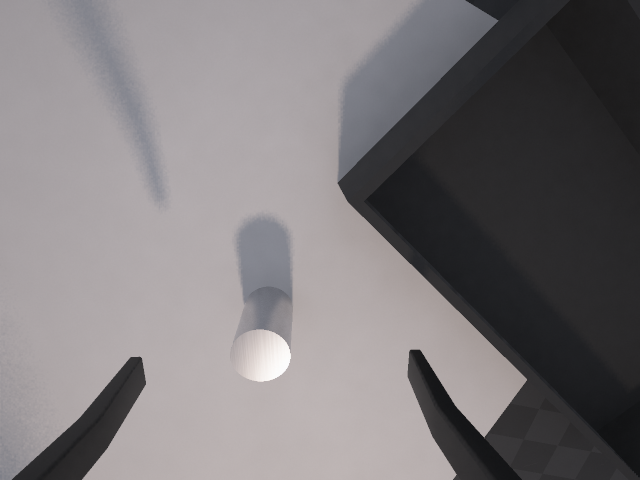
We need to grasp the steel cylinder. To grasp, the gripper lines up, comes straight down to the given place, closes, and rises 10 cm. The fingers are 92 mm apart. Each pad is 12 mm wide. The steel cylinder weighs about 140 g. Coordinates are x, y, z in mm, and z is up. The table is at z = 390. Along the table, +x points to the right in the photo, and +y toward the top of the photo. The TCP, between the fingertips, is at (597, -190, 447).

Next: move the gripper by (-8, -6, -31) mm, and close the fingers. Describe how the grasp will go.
It's held firmly, and lifts cleanly.
